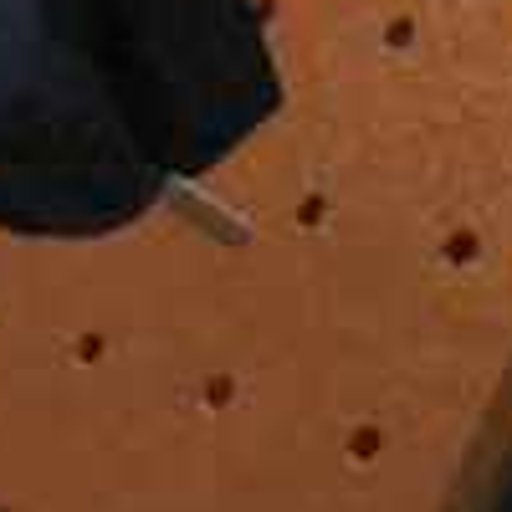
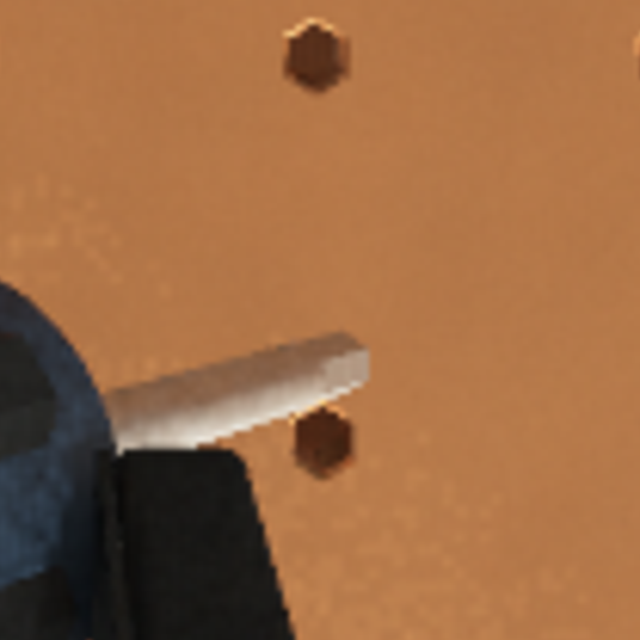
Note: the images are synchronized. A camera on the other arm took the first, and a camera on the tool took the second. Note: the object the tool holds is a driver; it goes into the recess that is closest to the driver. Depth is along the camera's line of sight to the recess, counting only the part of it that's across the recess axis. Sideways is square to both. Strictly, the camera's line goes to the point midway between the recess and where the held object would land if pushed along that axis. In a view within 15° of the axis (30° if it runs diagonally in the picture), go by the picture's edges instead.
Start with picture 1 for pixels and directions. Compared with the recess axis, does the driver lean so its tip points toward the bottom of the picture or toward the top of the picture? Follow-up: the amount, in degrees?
up, 1°
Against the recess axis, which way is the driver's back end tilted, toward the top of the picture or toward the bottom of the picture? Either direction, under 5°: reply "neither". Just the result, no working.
neither
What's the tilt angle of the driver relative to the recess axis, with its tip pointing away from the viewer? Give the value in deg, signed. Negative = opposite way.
31
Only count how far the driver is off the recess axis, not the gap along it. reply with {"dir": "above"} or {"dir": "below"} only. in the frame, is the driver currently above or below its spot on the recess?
{"dir": "below"}
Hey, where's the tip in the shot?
(238, 235)
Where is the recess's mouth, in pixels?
(308, 211)
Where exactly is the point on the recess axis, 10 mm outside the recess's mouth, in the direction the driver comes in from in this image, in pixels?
(266, 175)
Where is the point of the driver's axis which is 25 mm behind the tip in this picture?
(186, 201)
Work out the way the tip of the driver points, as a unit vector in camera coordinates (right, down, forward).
[0.23, 0.07, 0.97]
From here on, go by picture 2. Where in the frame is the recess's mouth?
(322, 441)
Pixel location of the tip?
(344, 361)
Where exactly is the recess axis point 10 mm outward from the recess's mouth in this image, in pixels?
(347, 491)
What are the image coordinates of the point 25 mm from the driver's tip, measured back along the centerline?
(215, 400)
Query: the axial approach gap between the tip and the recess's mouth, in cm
0.95 cm
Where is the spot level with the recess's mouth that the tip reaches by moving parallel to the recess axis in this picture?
(321, 319)
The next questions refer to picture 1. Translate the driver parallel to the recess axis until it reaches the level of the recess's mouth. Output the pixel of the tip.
(279, 267)
